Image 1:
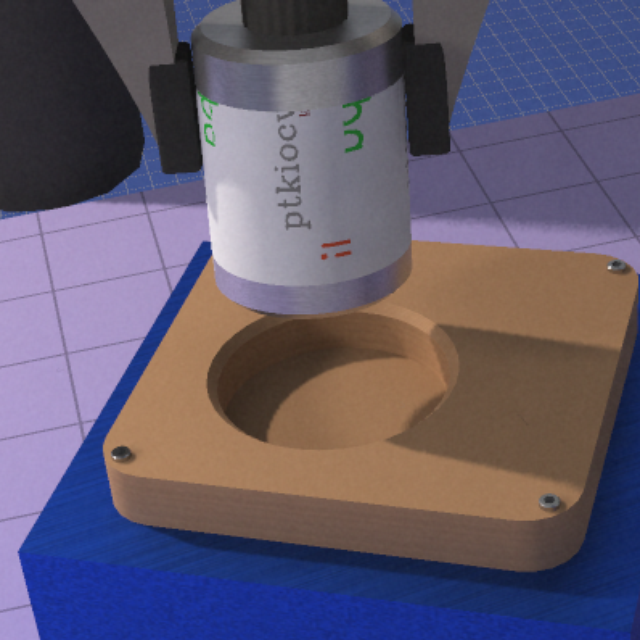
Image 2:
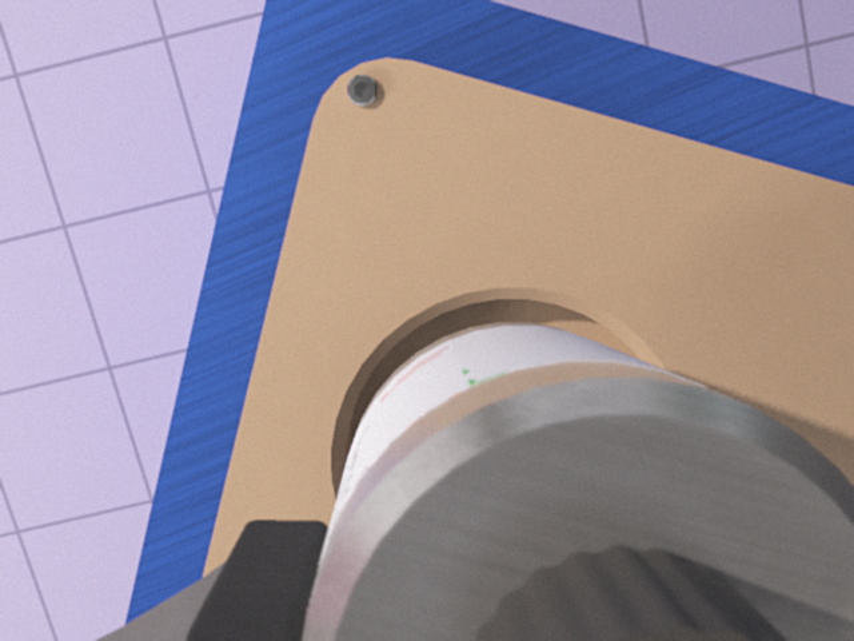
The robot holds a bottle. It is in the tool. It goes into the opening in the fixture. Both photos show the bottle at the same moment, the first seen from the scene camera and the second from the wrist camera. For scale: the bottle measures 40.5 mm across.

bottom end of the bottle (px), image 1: (314, 278)
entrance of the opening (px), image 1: (332, 370)
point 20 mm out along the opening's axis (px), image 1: (323, 290)
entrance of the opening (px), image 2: (510, 464)
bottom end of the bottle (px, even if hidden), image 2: (510, 483)
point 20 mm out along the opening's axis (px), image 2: (526, 521)
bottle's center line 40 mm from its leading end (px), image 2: (573, 611)
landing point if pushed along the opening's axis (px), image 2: (497, 431)
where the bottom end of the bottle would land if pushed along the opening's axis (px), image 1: (322, 357)
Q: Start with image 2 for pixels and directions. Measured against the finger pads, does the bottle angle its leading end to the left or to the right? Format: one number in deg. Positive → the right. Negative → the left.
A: -1.3
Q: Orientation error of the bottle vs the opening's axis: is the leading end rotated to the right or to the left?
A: left
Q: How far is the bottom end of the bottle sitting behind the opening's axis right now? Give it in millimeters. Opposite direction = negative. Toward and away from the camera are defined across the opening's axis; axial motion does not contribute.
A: -5
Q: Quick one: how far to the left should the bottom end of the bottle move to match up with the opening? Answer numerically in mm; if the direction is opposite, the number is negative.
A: -1
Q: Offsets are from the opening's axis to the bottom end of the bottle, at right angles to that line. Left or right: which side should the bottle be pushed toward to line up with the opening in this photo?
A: right
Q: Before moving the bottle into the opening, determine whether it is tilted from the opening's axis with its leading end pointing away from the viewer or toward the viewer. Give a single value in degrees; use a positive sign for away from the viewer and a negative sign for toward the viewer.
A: 6.9
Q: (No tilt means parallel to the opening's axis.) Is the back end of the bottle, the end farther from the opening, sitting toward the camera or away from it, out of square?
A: Toward the camera
